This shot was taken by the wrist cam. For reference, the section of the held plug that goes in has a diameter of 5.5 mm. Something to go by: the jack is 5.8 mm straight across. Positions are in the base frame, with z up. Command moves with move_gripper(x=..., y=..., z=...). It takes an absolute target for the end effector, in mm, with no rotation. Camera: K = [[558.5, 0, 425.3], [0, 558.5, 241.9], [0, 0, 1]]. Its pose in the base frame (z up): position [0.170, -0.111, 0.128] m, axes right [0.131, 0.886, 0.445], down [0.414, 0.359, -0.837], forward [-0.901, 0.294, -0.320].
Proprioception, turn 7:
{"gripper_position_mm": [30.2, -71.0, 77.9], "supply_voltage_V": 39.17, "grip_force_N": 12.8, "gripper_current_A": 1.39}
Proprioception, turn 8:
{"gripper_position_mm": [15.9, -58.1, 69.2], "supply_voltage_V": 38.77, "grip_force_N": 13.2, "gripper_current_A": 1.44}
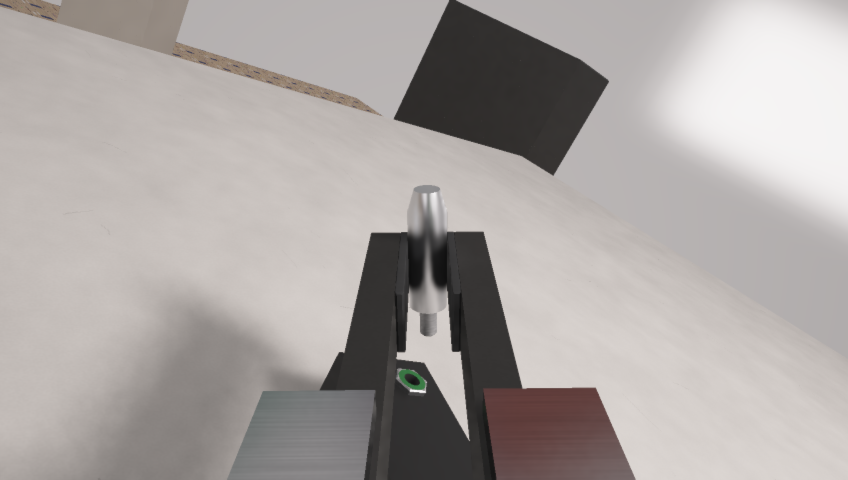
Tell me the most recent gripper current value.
1.44 A

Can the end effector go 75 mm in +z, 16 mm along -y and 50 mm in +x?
move_gripper(x=65.9, y=-74.1, z=144.2)

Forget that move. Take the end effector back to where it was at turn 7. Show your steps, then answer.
Now at [15.9, -58.1, 69.2]
Move by [14.3, -12.9, 8.7]
x: 15.9 + 14.3 = 30.2
y: -58.1 - 12.9 = -71.0
z: 69.2 + 8.7 = 77.9
=> move_gripper(x=30.2, y=-71.0, z=77.9)
